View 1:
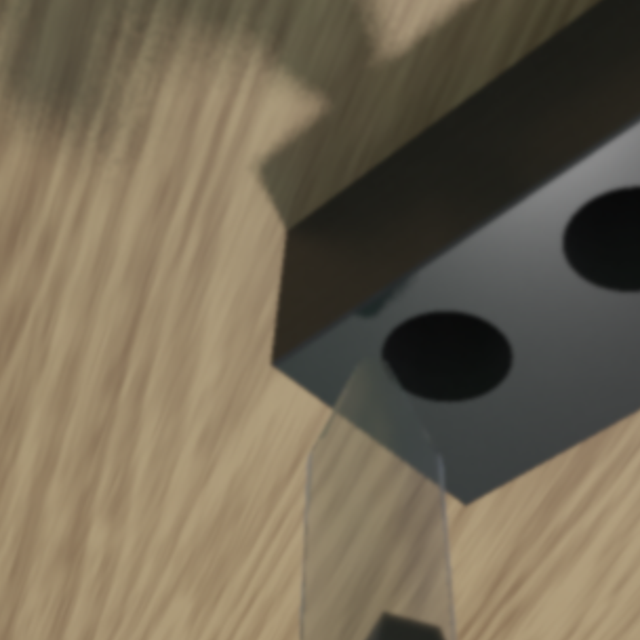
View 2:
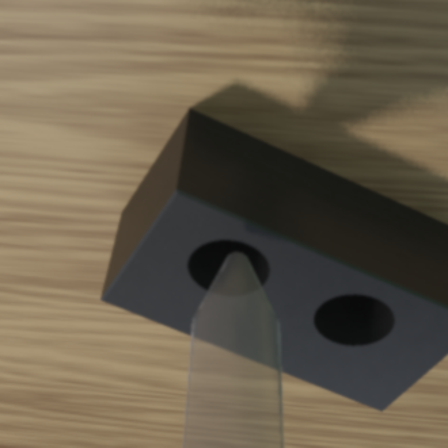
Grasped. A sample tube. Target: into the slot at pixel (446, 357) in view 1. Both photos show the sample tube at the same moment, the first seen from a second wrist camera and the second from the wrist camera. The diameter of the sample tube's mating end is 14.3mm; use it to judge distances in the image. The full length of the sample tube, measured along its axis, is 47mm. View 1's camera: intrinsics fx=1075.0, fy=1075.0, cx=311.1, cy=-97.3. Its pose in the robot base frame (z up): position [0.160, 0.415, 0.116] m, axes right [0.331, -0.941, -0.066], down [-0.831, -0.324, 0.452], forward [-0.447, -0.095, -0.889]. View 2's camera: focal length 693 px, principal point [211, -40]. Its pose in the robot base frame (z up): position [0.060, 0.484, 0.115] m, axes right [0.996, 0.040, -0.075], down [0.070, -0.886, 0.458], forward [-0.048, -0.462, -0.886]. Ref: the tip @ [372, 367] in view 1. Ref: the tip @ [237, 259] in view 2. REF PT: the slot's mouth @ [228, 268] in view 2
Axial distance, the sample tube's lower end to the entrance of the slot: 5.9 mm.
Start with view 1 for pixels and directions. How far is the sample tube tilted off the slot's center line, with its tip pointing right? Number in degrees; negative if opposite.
-2

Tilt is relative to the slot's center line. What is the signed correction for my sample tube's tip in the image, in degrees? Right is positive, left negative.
2°

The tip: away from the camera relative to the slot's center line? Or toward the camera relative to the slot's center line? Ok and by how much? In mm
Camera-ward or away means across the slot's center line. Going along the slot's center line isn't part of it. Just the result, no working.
toward, 5.1 mm

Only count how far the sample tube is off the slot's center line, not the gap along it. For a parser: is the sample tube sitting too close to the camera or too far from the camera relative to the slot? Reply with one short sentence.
It is too close to the camera.

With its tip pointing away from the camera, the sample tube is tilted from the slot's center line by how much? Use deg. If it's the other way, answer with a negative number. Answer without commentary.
1
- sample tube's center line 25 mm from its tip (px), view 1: [376, 585]
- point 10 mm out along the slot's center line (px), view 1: [450, 430]
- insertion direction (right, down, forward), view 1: [0.07, -0.45, 0.89]
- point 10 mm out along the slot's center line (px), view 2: [225, 315]
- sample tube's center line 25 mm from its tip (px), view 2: [234, 403]
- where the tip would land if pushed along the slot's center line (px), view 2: [238, 232]
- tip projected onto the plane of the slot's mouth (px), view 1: [373, 326]

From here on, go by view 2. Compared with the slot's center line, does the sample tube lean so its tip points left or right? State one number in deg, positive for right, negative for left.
-1
